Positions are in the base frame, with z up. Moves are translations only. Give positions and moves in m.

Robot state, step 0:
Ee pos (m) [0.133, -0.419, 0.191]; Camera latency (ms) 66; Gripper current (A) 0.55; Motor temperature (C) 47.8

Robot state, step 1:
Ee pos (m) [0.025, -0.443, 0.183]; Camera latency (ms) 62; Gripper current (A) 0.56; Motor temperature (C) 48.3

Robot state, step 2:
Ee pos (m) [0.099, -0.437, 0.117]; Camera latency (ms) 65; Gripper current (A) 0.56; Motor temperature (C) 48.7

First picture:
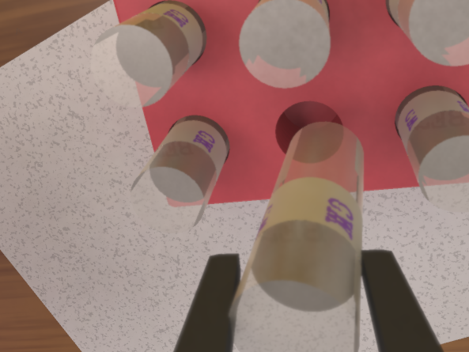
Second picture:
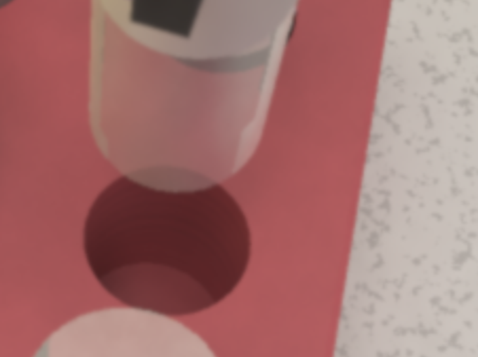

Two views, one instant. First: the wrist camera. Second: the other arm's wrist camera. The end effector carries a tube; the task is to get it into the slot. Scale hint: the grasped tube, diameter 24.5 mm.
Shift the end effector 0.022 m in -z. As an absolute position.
[0.099, -0.437, 0.095]

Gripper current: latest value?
0.56 A
